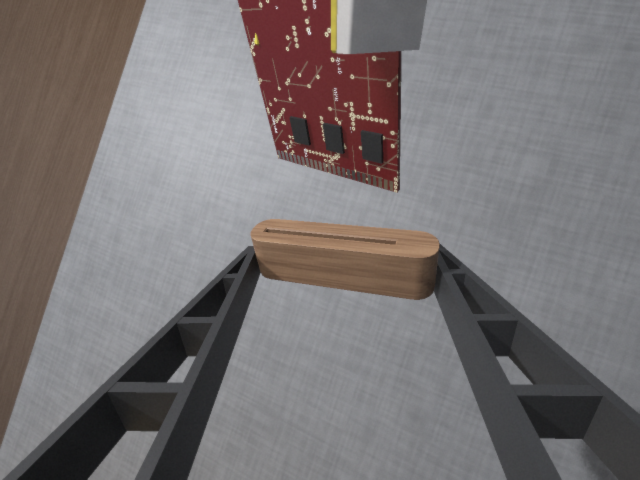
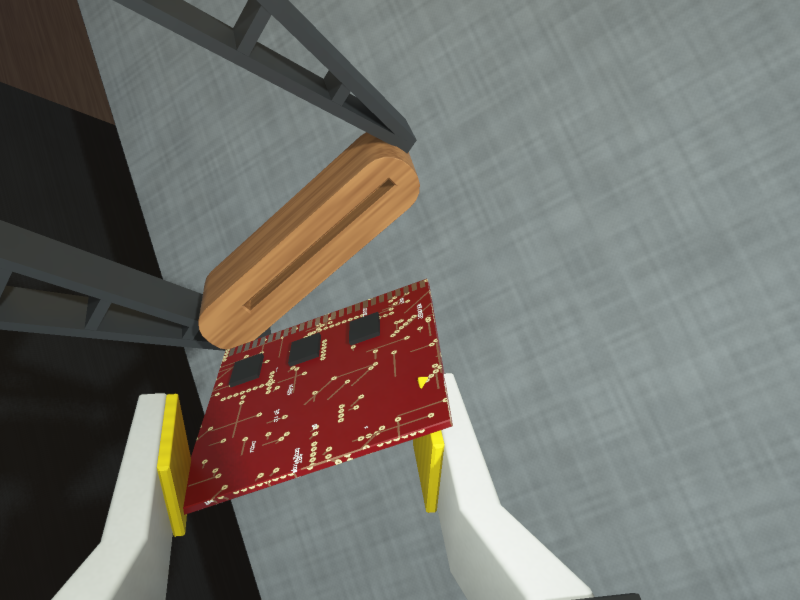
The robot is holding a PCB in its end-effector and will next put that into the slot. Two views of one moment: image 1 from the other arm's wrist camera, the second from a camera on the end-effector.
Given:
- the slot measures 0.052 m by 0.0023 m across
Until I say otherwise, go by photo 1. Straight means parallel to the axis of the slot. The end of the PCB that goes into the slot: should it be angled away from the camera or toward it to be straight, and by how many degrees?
Toward the camera, 7.5°

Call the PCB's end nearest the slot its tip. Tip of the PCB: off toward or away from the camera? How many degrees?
Away, 7.5°

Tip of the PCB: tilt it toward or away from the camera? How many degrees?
Toward, 7.5°

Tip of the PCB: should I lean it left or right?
Left.

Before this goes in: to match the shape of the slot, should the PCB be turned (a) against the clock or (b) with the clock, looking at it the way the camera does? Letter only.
a

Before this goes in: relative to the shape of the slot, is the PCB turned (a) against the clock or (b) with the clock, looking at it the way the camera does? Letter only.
b

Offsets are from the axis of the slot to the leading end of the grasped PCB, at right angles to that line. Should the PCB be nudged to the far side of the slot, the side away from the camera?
No

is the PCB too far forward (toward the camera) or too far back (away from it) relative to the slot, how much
too far back, 4 mm

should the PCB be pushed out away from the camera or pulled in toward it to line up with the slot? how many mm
pulled in toward the camera, 4 mm

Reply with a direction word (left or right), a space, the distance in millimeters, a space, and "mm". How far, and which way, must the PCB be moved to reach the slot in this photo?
left 4 mm

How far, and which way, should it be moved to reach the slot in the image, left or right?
4 mm left

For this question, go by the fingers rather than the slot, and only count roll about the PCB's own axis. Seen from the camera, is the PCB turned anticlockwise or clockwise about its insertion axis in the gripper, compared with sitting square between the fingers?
Anticlockwise
